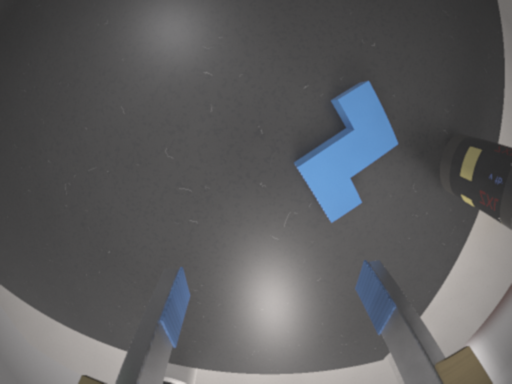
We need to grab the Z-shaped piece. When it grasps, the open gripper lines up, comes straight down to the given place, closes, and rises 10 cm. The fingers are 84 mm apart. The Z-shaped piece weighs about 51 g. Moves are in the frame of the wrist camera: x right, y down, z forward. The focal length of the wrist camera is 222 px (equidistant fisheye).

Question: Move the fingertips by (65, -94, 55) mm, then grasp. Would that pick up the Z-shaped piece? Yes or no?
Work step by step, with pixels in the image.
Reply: Open fingertips: (300, 120) and (397, 127)
Their height above the table: 5 mm
Way in: clear.
The fingers overlap it by 9 mm from their tips.
Width at the pads: 48 mm
Once gripped, the pads press on it about 20° from head-on.
Weight: about 51 g
Center of mass: (348, 152), 27 mm horizontally from the middle of where it's gripped
The pads can hold that.
Answer: Yes

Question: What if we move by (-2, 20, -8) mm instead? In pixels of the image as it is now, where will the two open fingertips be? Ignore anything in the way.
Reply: (182, 325) and (357, 317)

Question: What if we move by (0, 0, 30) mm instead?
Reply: (201, 262) and (338, 258)

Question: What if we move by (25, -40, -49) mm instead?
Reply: (220, 202) and (481, 194)
